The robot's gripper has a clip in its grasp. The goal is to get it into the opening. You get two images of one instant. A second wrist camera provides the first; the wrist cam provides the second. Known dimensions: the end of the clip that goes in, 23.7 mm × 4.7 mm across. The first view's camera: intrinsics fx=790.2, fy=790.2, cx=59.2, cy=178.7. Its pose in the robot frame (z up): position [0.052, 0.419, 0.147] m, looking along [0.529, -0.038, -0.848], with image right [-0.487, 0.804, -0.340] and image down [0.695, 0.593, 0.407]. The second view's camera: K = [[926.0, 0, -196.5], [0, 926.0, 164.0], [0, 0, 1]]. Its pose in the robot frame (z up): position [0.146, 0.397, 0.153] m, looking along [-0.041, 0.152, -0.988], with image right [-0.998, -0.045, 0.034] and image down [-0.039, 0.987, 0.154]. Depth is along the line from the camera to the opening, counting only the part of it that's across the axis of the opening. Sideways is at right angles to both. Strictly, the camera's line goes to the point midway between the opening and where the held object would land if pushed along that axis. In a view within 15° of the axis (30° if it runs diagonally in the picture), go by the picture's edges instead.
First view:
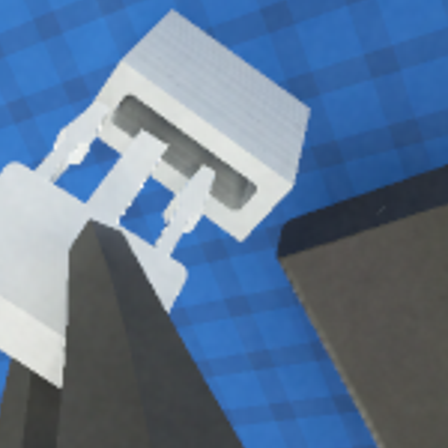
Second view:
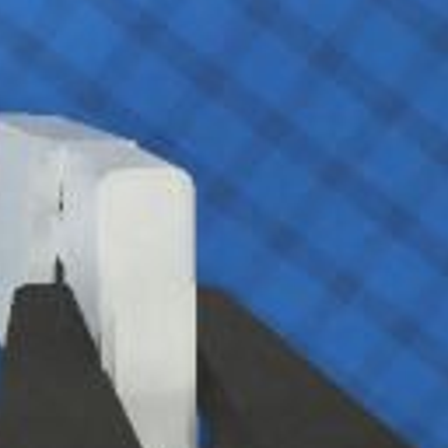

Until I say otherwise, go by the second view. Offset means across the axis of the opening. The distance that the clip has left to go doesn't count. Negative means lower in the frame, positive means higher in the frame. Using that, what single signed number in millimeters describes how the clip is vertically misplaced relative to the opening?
+4.7 mm
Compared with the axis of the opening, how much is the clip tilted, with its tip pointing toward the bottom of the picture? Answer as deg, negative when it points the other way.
1
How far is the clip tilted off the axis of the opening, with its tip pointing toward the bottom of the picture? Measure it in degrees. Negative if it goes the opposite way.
1
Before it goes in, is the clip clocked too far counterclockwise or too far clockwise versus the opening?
counterclockwise
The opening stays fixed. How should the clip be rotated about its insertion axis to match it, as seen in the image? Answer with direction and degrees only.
clockwise 6 degrees
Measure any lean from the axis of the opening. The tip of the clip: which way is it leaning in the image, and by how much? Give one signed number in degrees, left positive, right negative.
-9°
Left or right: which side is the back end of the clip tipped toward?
Left
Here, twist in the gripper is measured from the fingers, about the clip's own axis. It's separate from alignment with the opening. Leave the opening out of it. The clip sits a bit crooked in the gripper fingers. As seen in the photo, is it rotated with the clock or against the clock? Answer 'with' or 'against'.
against
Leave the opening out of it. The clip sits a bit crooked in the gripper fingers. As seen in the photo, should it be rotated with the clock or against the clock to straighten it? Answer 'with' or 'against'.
with
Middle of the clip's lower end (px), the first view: [149, 146]
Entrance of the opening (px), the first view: [182, 153]
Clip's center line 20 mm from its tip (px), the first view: [99, 217]
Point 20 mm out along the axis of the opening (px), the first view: [151, 210]
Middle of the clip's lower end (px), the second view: [68, 226]
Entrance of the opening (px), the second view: [77, 259]
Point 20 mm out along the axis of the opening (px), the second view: [136, 305]
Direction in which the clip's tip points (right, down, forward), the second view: [0.13, -0.13, 0.98]
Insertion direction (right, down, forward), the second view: [-0.03, -0.15, 0.99]
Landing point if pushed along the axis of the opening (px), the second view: [66, 224]
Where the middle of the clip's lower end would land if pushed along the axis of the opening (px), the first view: [151, 144]
